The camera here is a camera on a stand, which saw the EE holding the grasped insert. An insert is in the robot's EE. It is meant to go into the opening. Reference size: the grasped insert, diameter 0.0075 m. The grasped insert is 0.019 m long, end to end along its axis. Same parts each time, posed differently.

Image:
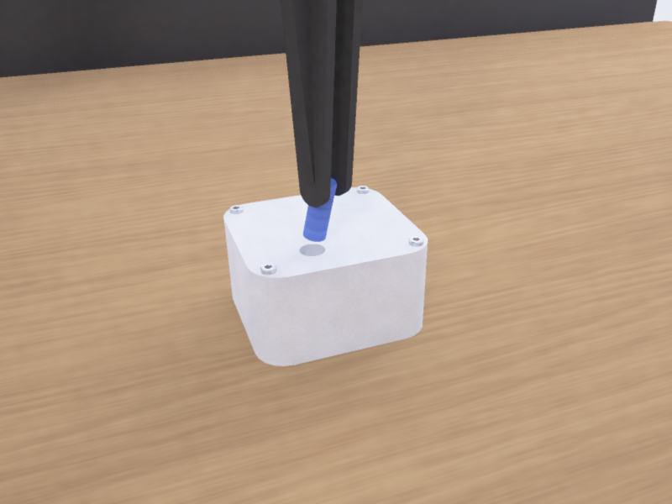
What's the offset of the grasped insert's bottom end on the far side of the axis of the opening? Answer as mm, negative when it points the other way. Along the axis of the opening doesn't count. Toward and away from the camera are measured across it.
1
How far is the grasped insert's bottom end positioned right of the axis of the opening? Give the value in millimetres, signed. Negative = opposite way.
1
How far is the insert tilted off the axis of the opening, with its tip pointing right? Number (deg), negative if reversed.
-11
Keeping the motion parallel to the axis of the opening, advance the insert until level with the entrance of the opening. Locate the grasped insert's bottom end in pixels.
x=314, y=248

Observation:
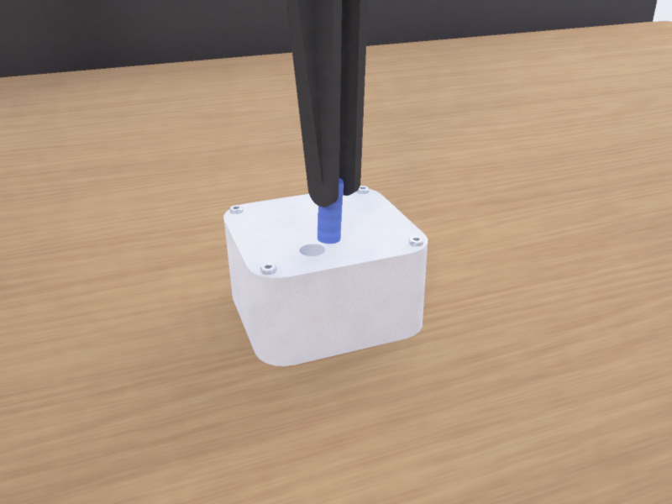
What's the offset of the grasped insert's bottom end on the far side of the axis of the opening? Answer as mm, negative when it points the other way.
-1
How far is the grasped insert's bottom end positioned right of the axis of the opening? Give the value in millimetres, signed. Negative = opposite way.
5
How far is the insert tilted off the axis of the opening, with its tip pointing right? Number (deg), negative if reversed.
-3
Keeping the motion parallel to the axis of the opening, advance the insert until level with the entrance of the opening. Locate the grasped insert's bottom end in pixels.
x=329, y=251

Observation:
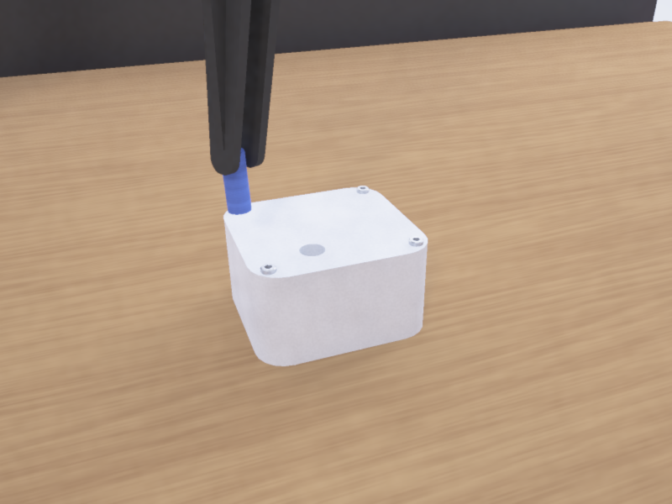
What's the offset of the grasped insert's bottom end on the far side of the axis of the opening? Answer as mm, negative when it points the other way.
6
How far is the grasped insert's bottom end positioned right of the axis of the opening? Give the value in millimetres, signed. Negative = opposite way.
-22
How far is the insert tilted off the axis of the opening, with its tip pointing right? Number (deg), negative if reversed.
2
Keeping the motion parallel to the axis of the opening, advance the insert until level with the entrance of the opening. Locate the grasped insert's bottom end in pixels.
x=243, y=245
